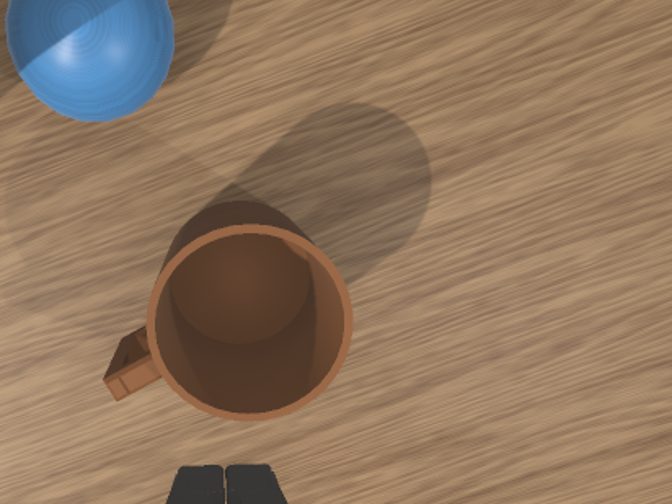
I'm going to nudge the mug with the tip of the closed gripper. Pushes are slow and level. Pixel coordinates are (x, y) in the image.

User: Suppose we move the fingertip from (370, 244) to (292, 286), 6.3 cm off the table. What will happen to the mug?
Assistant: It slides along with almost no turn.
